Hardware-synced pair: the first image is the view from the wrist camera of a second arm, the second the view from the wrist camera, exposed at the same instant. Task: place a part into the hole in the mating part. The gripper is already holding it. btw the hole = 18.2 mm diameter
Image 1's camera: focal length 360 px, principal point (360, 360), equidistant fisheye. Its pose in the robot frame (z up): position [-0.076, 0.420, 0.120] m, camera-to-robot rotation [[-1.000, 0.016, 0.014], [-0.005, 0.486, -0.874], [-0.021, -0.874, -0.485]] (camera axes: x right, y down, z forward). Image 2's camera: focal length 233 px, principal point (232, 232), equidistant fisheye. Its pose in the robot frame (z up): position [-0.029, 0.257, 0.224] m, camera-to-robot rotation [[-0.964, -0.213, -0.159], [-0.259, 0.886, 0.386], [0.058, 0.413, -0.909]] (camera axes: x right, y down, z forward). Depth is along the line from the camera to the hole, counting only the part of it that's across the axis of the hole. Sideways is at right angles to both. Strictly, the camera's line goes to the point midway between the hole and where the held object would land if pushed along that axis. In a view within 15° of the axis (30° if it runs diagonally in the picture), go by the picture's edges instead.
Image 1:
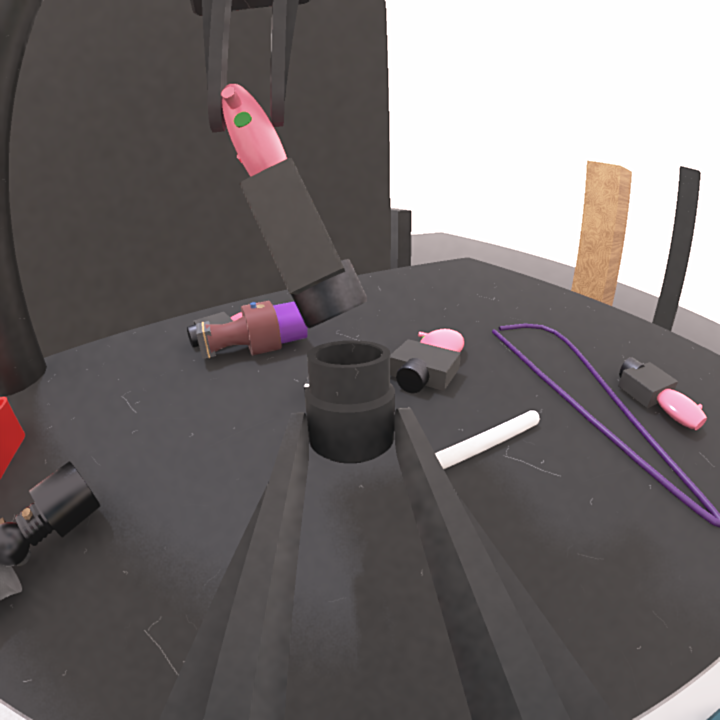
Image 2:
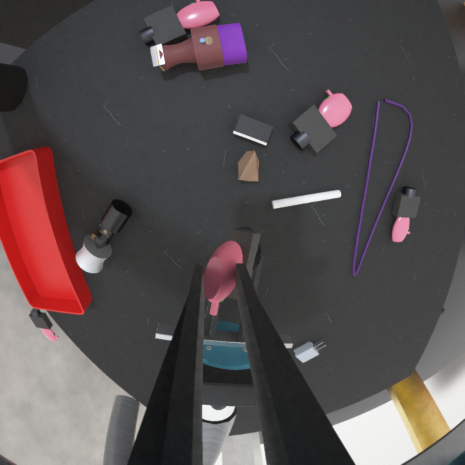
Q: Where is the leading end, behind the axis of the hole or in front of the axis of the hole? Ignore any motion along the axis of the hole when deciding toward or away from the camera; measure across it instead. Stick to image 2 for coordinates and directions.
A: In front
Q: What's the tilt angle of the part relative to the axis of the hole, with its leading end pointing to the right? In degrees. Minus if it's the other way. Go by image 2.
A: 13
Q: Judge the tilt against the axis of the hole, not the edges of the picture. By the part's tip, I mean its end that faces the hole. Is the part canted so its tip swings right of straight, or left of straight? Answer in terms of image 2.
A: Right
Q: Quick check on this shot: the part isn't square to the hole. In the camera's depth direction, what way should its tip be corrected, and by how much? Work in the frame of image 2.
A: Toward the camera, 22°
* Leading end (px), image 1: (337, 314)
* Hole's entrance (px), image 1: (348, 352)
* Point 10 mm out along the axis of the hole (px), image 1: (347, 316)
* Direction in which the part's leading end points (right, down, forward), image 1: [0.42, 0.89, 0.16]
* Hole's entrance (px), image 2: (249, 252)
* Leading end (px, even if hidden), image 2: (248, 257)
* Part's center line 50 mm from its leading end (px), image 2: (228, 269)
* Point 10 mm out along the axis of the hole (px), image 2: (251, 257)
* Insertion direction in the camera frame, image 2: [-0.10, -0.27, 0.96]
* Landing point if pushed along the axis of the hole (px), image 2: (245, 252)
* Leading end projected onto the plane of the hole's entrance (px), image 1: (339, 352)
